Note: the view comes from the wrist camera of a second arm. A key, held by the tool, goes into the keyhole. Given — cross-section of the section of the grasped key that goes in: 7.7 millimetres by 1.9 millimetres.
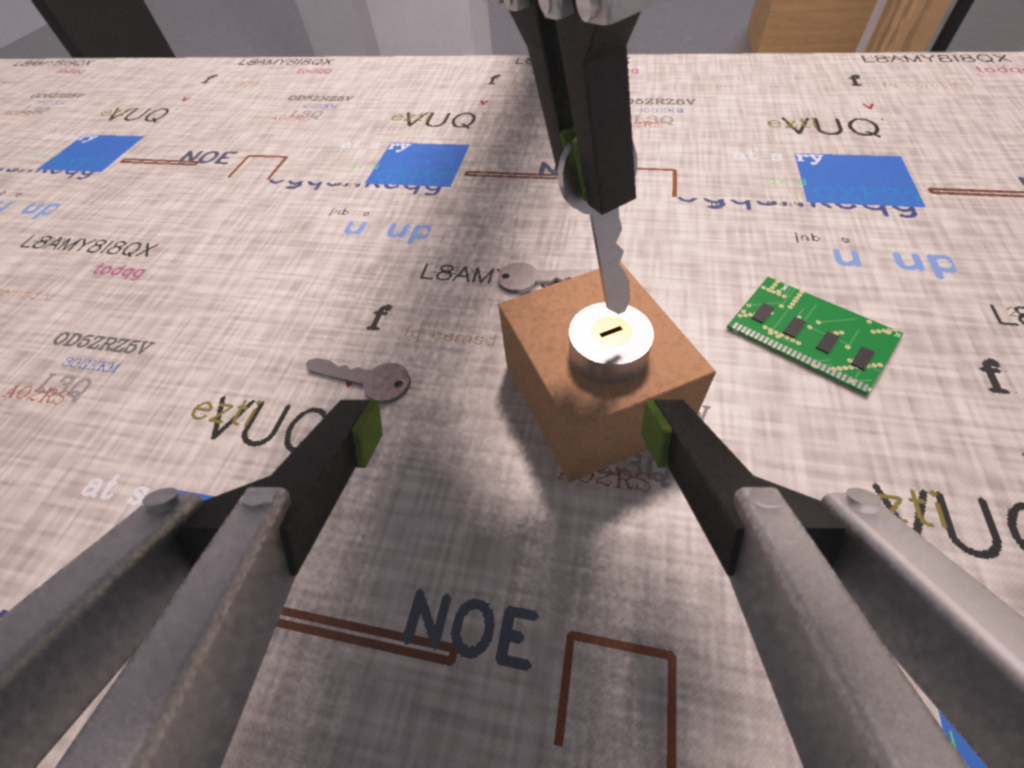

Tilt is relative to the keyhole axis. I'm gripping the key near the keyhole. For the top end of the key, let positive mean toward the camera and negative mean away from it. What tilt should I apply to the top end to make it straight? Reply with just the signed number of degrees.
11

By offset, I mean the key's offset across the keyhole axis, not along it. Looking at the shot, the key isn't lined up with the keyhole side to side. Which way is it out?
Right

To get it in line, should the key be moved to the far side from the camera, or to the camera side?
To the far side from the camera, 3.0 mm.

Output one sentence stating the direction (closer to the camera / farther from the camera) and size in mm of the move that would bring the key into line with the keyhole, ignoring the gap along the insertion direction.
Move it 3.0 mm farther from the camera.

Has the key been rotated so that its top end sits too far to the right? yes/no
no
